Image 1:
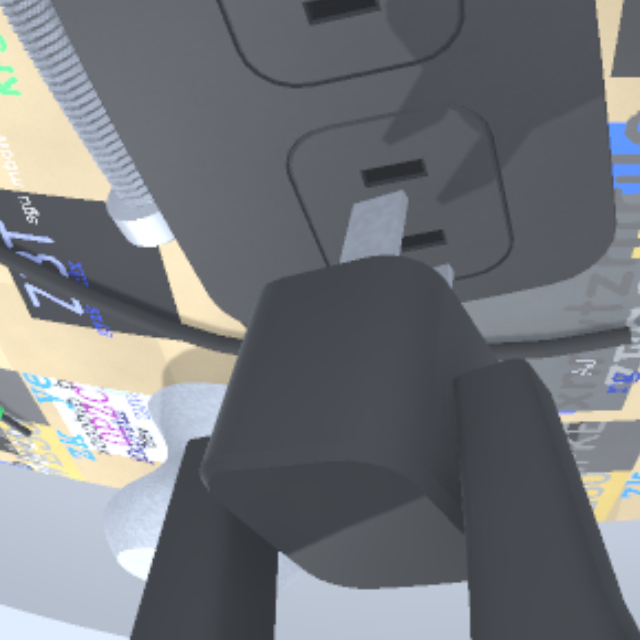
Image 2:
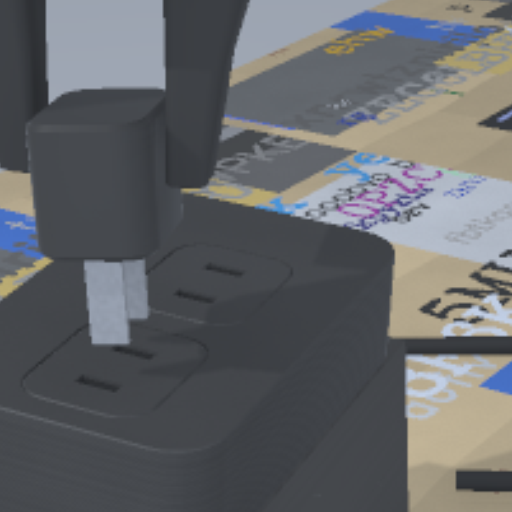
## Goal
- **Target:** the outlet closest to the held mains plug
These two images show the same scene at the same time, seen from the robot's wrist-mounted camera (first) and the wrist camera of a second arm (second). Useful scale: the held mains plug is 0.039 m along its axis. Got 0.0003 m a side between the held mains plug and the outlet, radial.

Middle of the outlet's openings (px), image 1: (405, 209)
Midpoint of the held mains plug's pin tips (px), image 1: (405, 237)
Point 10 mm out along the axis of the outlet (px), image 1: (409, 269)
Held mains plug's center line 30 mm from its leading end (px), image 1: (369, 453)
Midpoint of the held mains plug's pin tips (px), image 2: (121, 331)
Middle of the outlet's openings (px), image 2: (116, 366)
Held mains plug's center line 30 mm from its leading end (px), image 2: (105, 159)
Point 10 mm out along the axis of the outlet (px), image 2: (116, 314)
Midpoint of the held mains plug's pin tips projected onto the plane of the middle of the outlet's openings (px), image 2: (121, 363)
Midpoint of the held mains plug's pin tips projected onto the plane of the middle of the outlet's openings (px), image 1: (403, 201)

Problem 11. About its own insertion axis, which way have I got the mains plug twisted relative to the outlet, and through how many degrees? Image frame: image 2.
Counterclockwise, through 13 degrees.

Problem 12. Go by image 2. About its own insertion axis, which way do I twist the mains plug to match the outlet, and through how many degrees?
Clockwise, through 13 degrees.

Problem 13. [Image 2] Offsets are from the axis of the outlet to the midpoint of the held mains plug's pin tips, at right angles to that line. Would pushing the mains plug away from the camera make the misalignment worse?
Yes

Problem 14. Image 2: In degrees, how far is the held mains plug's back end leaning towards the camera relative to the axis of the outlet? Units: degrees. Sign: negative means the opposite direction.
-8

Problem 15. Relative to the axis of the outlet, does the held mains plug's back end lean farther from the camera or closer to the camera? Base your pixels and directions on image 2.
Farther

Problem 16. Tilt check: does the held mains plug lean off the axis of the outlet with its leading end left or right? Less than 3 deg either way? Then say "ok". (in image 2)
Right

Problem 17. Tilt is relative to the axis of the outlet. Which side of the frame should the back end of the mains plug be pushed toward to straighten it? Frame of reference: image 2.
Right
